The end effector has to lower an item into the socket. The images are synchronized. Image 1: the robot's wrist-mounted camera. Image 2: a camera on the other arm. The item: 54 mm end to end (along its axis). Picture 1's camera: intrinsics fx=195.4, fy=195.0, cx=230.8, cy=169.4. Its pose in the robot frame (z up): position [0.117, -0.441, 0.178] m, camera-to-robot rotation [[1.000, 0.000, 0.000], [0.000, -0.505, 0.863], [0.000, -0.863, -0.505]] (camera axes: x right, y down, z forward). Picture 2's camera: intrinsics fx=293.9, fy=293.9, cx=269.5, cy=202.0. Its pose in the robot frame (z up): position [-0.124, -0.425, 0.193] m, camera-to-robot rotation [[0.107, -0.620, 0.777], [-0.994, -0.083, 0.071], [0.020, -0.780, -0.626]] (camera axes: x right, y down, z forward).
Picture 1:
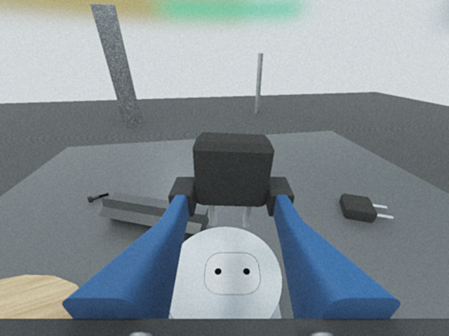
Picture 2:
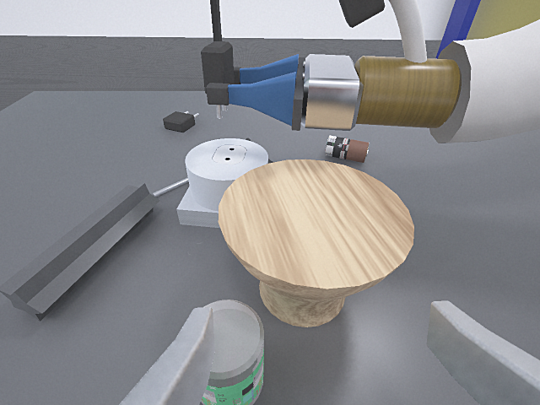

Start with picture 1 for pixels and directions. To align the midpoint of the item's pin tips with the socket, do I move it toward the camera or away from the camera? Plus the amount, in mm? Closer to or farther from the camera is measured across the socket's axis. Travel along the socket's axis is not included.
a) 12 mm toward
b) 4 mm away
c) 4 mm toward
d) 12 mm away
c
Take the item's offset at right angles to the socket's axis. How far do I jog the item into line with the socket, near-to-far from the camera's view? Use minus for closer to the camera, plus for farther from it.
-4 mm
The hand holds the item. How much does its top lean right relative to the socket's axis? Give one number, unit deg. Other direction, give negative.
2
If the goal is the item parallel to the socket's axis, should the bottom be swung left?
no
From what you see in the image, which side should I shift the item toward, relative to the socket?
The right
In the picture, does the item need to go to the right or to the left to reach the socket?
It needs to go to the right.
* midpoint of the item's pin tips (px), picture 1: (229, 224)
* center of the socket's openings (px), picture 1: (232, 271)
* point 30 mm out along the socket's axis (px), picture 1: (232, 240)
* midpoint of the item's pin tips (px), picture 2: (222, 114)
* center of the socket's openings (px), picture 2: (229, 153)
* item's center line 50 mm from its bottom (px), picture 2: (217, 49)
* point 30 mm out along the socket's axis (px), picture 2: (227, 124)
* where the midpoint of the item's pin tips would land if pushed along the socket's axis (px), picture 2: (225, 154)
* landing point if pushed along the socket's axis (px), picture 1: (229, 266)
